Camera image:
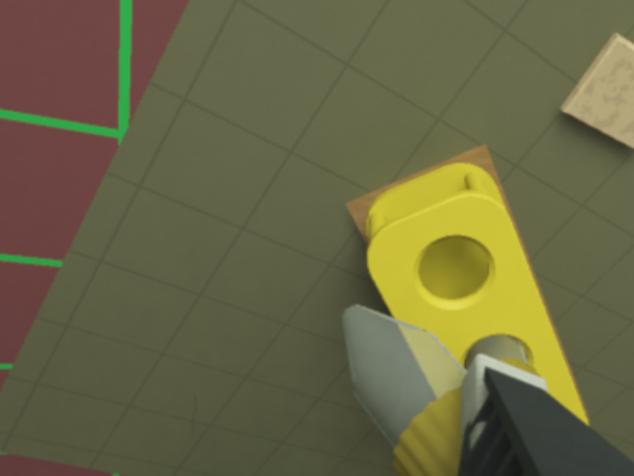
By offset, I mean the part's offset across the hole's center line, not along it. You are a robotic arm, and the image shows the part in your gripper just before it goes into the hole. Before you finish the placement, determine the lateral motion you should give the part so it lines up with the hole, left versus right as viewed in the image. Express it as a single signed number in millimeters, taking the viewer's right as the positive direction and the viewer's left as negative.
+24 mm
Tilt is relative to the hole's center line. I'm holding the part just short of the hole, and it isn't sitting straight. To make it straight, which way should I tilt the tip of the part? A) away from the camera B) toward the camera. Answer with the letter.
A
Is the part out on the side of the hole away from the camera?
No
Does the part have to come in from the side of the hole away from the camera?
No
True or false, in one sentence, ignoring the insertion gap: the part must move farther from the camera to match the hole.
True, it must move farther from the camera.
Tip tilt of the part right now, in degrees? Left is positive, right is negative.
+27°
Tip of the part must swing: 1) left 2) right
2
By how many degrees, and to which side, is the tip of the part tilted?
27° to the left
